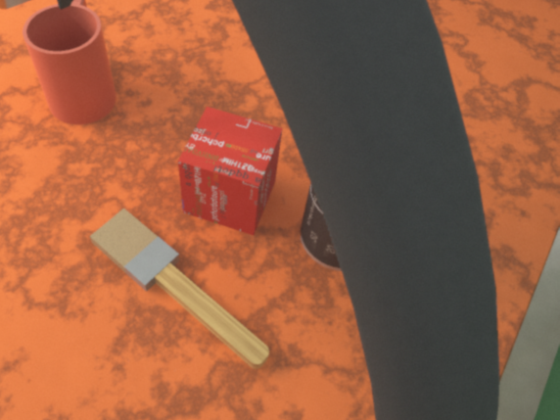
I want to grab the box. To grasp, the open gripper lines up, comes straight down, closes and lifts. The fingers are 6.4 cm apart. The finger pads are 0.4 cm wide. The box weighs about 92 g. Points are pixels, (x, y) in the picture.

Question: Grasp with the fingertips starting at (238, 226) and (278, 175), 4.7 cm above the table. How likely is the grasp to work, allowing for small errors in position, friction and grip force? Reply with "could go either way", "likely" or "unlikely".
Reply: unlikely
